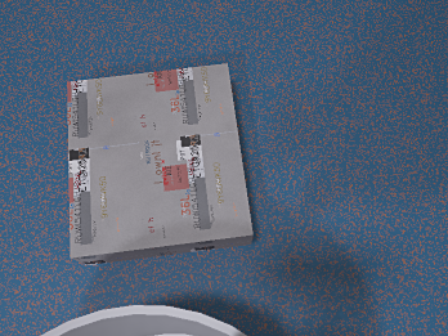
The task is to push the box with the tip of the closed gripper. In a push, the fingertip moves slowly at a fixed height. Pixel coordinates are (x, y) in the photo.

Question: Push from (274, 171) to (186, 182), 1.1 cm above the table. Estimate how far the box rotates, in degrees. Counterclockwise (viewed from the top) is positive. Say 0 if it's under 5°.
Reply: -15
